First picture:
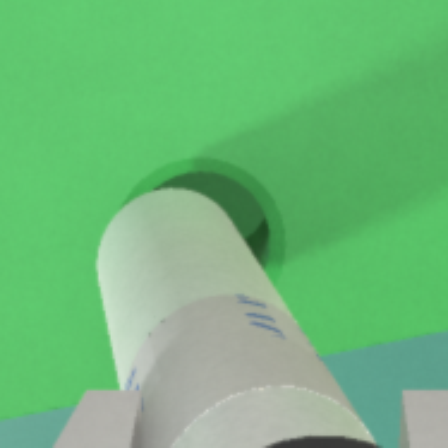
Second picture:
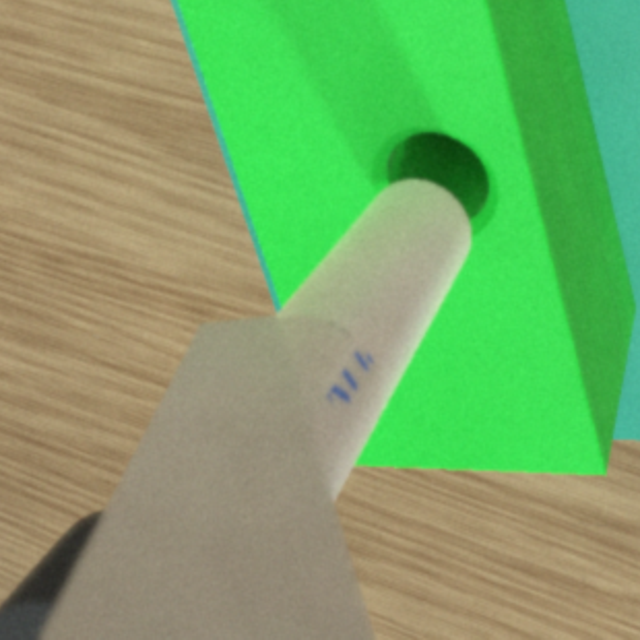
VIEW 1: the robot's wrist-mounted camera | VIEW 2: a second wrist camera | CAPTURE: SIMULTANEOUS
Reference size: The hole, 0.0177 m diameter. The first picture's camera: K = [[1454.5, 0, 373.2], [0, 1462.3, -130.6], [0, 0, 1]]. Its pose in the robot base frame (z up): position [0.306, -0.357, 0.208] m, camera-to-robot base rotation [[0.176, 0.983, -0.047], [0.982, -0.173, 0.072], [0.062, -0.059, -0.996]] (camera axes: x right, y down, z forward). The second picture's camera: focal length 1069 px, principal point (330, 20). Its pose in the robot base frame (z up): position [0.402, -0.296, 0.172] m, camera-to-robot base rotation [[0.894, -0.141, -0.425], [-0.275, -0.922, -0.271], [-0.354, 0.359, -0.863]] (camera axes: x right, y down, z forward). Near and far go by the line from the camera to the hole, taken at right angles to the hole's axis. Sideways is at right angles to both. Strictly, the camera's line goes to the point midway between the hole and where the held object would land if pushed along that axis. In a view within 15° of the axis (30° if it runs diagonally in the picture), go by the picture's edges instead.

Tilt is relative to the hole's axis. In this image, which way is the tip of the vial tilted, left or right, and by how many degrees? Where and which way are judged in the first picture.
Left, 10 degrees
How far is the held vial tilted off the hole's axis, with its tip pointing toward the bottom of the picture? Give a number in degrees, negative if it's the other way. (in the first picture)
-2
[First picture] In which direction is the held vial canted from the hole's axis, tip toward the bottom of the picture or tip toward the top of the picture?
up
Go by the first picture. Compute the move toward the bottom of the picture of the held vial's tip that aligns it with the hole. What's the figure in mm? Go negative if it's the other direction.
+0.2
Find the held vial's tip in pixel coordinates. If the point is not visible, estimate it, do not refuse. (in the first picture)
(168, 258)
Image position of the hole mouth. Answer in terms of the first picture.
(198, 245)
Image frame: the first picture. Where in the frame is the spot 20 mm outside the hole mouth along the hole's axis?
(188, 281)
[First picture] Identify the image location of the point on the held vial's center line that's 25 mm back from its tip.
(192, 316)
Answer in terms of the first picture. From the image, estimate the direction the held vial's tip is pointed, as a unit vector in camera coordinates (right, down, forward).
[-0.23, 0.02, 0.97]
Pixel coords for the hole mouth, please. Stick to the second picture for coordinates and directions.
(433, 185)
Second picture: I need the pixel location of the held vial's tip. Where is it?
(420, 228)
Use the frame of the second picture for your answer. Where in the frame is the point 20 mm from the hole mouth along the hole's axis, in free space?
(397, 251)
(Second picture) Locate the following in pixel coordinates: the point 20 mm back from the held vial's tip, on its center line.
(384, 280)
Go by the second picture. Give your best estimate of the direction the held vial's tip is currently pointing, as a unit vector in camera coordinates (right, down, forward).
[0.33, -0.19, 0.92]
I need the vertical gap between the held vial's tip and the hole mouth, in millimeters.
8.3 mm
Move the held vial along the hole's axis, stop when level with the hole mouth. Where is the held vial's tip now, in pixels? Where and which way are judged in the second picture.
(434, 201)
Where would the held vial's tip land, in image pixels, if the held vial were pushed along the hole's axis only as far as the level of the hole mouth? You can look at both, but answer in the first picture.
(173, 244)
